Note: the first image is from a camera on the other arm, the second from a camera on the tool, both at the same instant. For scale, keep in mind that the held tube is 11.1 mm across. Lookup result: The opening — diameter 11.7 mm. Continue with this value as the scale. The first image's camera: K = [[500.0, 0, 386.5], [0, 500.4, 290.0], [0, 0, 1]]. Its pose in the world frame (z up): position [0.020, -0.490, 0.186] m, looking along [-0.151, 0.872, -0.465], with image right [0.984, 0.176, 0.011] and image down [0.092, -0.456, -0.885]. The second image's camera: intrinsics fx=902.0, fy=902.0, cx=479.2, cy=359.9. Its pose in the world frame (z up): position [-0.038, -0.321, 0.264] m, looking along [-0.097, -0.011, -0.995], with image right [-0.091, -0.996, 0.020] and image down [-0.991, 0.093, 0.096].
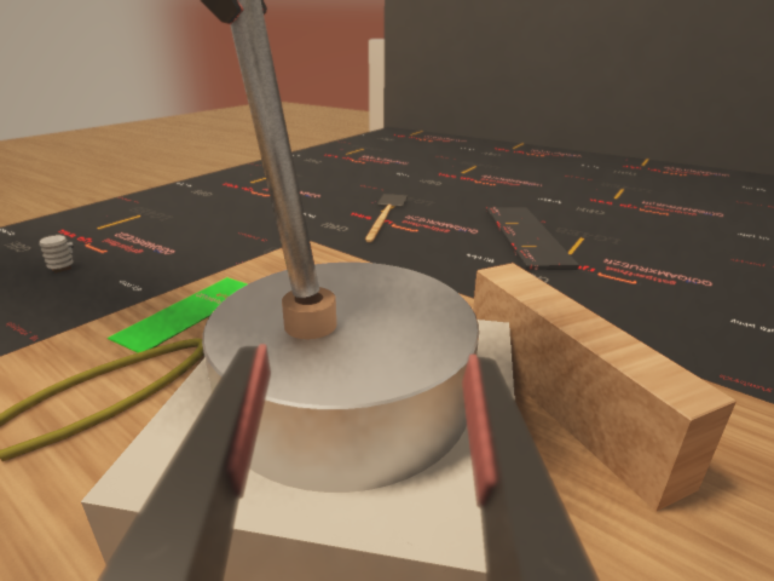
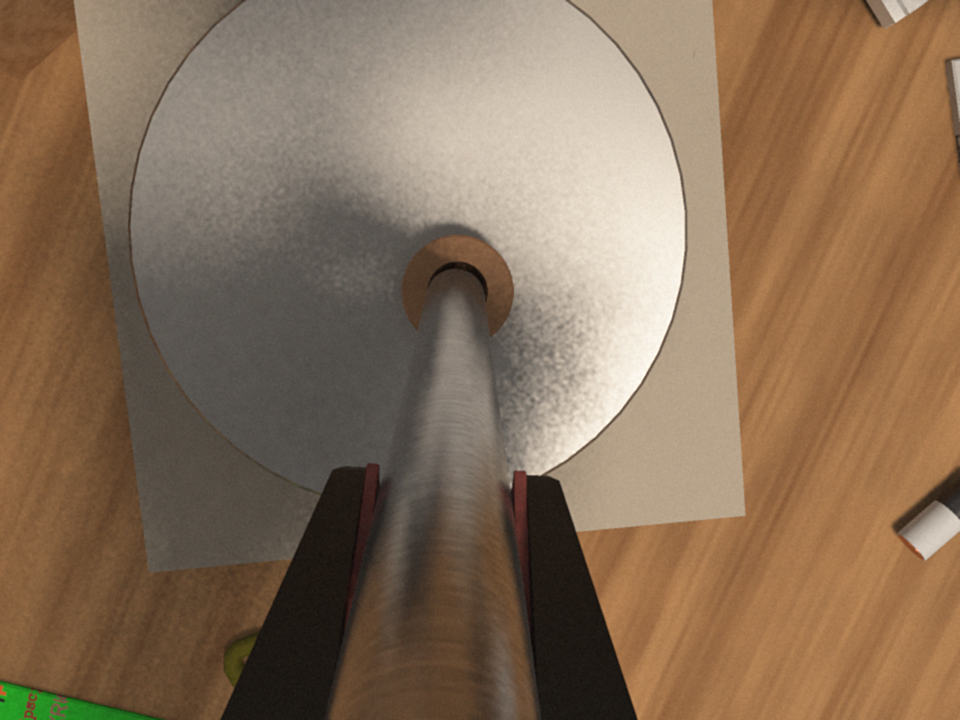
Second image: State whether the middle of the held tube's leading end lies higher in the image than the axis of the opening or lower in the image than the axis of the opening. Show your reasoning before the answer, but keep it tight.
Tip at (455, 298), opening at (457, 291)
Gap along the axis ≈ 2.9 mm
Pushed straight in, it lands at (455, 297)
Its miss has a component of 5.8 px toward the bottom of the picture
Scale that way ≈ 5.19 px/mm
Offset = 5.8 / 5.19 = 1.1 mm
Final answer: Lower
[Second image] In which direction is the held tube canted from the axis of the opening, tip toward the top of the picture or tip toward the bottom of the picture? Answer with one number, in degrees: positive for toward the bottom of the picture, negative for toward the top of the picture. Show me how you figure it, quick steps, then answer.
Tip at (455, 298)
50 mm back along its center line: (452, 360)
If it were straight, that would be at (452, 308)
The difference has a component of 52.9 px toward the bottom of the picture
At about 7.37 px/mm, that's 52.9 / 7.37 = 7.2 mm
Its tail end leans asin(7.2 / 50) = 8° that way, so its tip points toward the top of the picture
Final answer: -8
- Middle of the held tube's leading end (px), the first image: (306, 291)
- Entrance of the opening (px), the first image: (308, 298)
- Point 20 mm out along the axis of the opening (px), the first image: (305, 252)
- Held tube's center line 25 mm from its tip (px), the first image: (293, 232)
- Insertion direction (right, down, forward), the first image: [-0.01, 0.89, 0.46]
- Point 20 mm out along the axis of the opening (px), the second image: (457, 294)
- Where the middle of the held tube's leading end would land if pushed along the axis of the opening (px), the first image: (306, 297)
